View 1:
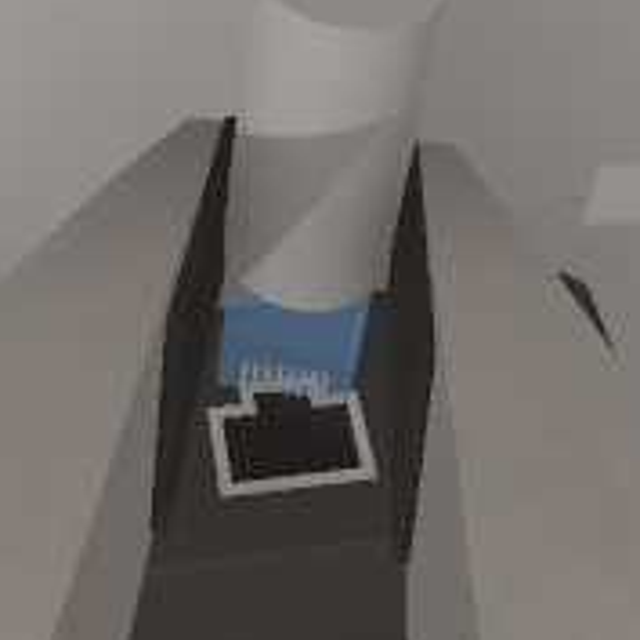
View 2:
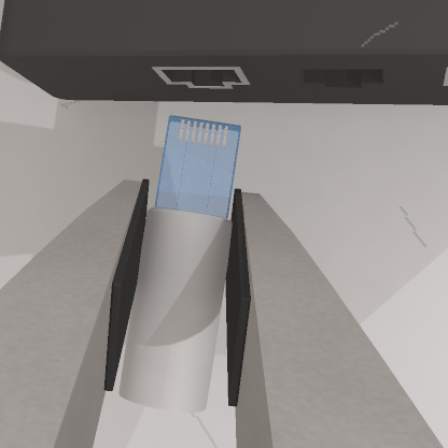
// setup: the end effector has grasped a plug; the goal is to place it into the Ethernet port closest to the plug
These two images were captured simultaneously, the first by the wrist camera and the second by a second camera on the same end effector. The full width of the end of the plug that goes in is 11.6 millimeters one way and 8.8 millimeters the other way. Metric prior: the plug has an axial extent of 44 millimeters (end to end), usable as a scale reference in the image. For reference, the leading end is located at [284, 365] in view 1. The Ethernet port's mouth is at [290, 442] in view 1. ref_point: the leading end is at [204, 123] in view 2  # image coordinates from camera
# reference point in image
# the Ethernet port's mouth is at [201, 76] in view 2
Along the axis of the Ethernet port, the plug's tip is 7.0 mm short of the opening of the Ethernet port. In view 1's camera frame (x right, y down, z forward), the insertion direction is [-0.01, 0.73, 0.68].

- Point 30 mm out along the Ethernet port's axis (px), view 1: [306, 228]
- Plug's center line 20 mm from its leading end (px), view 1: [311, 209]
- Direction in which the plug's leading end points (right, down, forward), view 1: [-0.09, 0.77, 0.63]
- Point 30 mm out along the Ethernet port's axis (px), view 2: [185, 263]
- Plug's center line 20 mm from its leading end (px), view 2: [186, 245]
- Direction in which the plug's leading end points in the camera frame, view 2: [0.16, -0.98, 0.13]
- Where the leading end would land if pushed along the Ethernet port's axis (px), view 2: [208, 82]
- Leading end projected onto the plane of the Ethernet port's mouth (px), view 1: [281, 409]

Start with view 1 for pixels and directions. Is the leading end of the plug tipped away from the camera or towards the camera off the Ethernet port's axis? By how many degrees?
4° towards

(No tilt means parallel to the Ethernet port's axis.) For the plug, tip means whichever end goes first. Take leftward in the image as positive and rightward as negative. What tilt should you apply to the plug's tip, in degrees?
-4°

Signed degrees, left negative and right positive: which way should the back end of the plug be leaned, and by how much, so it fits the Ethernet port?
-4°

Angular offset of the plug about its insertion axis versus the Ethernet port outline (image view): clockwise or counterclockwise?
clockwise

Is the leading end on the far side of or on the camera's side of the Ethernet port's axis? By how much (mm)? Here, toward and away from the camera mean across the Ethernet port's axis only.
3.4 mm to the far side

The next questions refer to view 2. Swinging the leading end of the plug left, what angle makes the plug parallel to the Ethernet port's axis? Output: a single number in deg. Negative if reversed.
4

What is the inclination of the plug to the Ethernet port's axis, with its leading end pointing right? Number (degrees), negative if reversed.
4
